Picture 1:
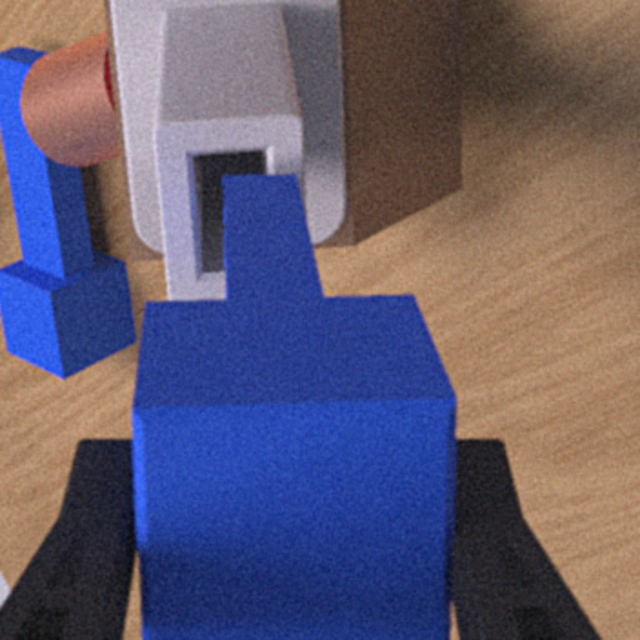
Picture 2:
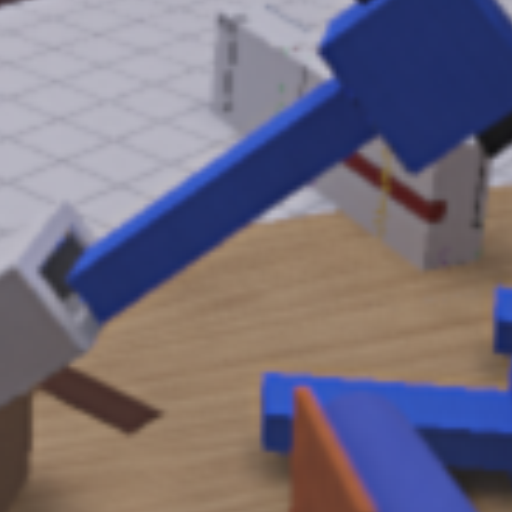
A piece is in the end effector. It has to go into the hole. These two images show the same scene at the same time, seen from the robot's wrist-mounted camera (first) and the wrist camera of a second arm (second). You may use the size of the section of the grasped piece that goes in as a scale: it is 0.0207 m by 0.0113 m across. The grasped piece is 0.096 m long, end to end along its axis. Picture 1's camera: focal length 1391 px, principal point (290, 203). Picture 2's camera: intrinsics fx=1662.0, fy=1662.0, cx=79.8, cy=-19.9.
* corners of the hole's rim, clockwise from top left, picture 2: (73, 228), (107, 272), (77, 318), (41, 272)
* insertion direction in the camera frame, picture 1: [-0.06, -0.42, 0.91]
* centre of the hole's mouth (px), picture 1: (234, 215)
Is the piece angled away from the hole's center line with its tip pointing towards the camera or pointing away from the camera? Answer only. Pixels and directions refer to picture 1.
away
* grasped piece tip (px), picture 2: (93, 286)
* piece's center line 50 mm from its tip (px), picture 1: (274, 359)
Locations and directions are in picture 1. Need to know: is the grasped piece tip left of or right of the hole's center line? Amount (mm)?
right, 3.9 mm
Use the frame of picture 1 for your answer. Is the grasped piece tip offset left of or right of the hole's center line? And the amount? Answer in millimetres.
right, 3.9 mm
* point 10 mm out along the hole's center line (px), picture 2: (112, 248)
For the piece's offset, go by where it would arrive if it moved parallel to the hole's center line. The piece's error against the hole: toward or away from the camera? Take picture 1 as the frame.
Away
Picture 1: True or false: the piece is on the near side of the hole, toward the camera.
False
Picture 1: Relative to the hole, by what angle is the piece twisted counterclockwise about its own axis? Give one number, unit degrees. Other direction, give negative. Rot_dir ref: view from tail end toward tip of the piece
-3
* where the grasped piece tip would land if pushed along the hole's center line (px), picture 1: (259, 229)
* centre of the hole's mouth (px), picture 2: (75, 272)
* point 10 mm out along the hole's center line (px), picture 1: (235, 243)
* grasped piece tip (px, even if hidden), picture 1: (260, 237)
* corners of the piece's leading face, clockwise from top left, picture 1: (225, 177), (293, 175), (294, 295), (228, 297)
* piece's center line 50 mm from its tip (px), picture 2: (294, 146)
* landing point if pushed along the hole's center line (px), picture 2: (83, 293)
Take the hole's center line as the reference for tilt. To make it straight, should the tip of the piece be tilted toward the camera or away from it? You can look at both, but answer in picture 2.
The tip should be tilted 8° away from the camera.
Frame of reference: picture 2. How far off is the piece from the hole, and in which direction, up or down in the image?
4.4 mm down
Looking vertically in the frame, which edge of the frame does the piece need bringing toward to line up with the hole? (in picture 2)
The top edge
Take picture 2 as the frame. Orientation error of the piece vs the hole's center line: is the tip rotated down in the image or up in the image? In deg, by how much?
down, 2°
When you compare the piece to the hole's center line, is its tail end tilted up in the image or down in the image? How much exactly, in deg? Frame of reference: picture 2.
up, 2°
